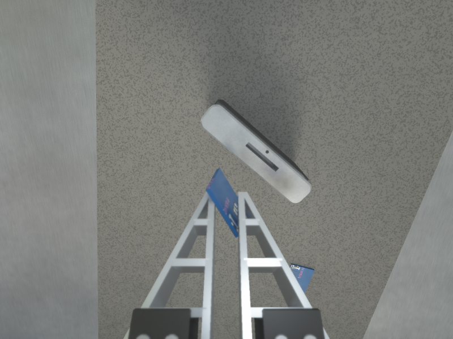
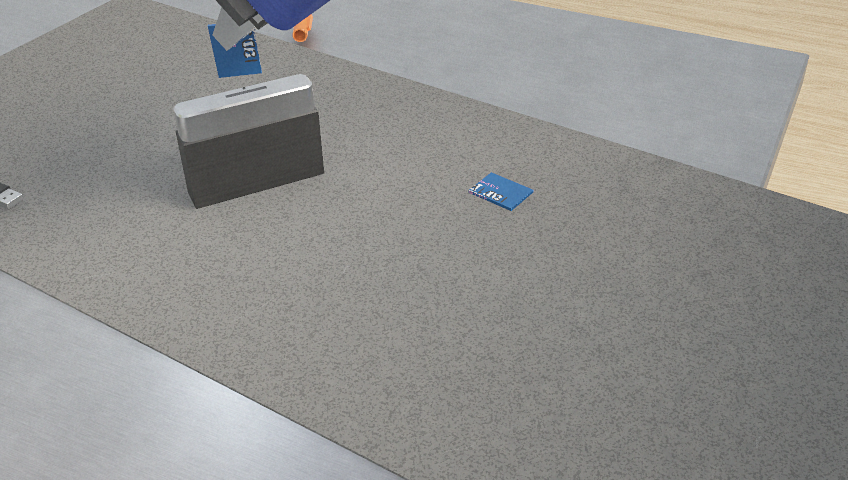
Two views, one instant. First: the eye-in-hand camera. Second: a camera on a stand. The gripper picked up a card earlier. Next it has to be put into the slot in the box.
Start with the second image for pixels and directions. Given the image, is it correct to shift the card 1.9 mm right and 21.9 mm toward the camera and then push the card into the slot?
No. That move goes the wrong way. Swing the card's rear end 3 degrees right, pivoting on its leading end. Turn it 19 degrees counterclockwise, as seen from its rear end. Shift the card 1.9 mm right and 21.9 mm away from the camera. Then guide it straight in.

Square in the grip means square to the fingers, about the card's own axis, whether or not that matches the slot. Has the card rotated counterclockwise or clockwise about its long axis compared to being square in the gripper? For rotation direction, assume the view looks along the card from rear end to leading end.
counterclockwise
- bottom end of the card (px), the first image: (229, 187)
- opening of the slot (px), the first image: (262, 157)
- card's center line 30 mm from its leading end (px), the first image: (223, 211)
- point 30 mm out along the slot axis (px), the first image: (267, 171)
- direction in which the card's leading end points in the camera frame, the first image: [0.10, -0.25, 0.96]
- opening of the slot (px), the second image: (246, 91)
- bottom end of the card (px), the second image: (240, 75)
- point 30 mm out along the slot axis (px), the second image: (239, 45)
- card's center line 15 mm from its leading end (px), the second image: (235, 51)
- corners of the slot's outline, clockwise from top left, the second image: (224, 95), (265, 85), (267, 88), (226, 98)
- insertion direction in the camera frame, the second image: [0.02, 0.78, 0.62]
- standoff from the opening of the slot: 23.3 mm
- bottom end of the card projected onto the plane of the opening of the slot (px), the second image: (245, 111)
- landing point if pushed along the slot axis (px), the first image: (231, 174)

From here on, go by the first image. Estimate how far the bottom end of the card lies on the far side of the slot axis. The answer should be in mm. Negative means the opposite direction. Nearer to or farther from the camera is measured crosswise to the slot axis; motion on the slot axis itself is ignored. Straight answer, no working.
9.6

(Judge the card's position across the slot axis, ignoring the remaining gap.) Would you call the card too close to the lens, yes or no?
No
